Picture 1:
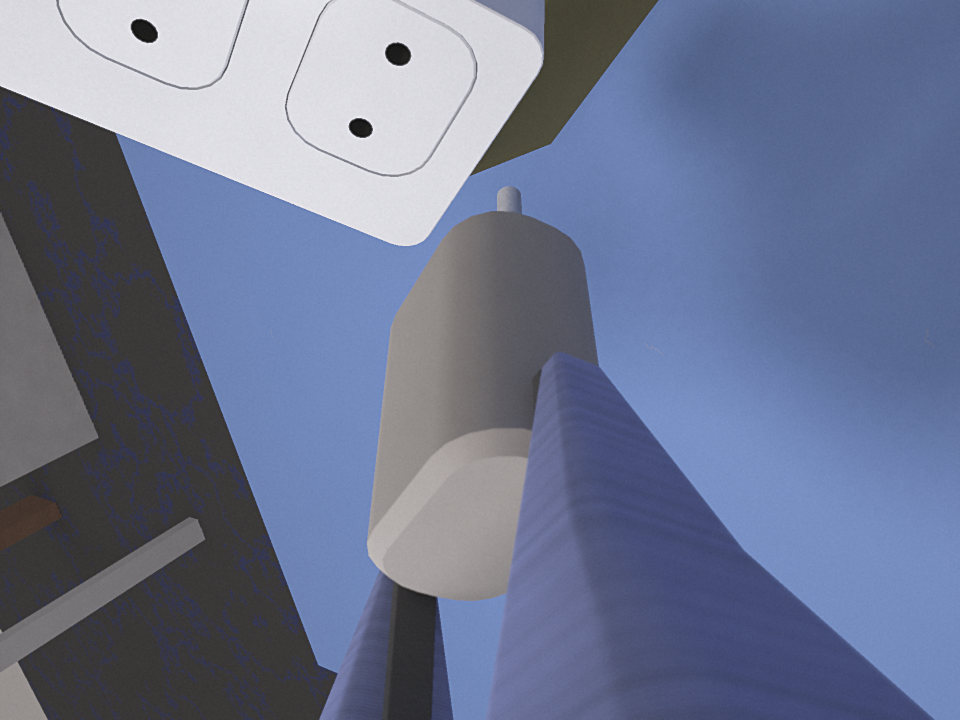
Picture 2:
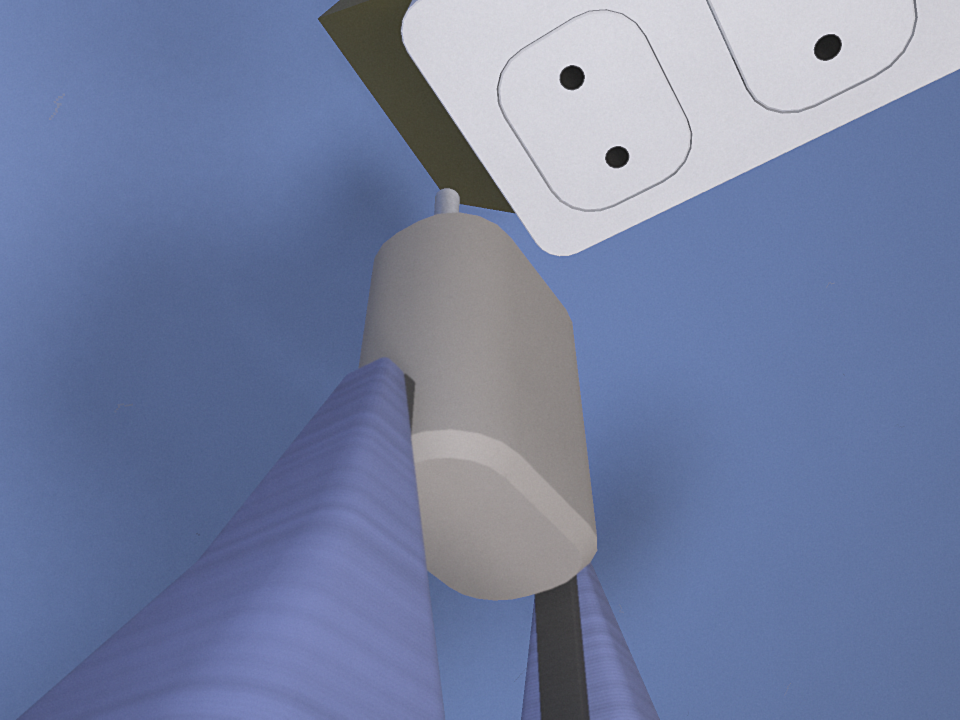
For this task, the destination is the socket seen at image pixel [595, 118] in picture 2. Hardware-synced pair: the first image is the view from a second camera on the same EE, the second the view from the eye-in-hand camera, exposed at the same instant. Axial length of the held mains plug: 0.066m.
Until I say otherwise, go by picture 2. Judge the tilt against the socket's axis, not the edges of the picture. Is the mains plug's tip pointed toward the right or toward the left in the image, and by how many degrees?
Toward the left, 5°
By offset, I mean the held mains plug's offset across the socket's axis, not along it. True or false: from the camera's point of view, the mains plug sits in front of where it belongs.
False
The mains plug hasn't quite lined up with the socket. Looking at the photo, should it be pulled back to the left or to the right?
It should be pulled back to the right.
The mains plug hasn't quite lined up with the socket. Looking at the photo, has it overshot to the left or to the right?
It has overshot to the left.
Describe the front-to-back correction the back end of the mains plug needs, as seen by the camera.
Leaning toward the camera
